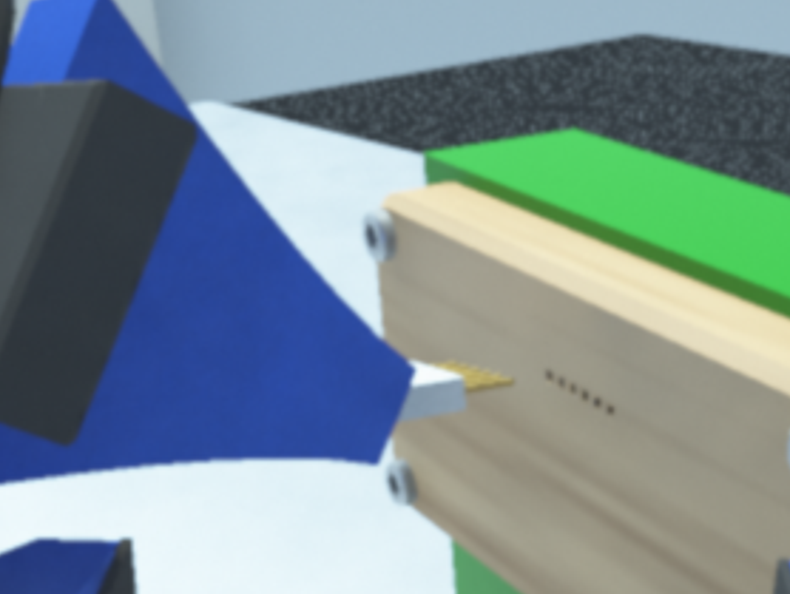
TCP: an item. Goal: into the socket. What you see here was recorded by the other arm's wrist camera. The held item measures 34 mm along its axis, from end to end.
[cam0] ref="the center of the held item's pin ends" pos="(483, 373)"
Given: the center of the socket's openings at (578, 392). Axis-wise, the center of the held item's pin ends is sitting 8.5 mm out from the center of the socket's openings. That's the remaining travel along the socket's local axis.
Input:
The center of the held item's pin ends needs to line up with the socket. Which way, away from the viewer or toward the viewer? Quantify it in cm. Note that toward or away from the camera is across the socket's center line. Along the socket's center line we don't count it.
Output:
Toward, 0.48 cm
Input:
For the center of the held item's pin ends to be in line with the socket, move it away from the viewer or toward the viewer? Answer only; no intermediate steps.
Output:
Toward
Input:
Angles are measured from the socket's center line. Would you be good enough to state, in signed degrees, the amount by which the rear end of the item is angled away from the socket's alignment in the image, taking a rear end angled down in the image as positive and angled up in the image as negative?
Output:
-3°
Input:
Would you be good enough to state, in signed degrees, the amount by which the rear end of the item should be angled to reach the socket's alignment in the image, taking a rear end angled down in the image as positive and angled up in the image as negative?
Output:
+3°
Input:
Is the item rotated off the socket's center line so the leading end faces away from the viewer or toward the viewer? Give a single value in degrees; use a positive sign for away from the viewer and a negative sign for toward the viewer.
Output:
1
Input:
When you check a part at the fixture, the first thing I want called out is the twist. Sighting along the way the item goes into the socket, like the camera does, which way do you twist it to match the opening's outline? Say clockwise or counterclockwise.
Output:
clockwise
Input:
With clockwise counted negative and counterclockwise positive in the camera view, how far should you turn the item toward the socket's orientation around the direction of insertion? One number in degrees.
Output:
-9°
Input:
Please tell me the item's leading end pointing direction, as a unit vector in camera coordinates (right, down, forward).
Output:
[0.83, -0.21, 0.51]
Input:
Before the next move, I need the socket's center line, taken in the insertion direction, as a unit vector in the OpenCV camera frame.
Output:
[0.83, -0.27, 0.49]
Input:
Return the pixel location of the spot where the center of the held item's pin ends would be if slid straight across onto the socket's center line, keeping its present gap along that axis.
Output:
(512, 409)
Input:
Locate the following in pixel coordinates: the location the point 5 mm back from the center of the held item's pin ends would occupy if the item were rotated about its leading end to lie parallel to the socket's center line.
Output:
(444, 382)
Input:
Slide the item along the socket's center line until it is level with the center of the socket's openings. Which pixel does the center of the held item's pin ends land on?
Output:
(548, 357)
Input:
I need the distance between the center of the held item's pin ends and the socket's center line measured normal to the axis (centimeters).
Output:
0.67 cm
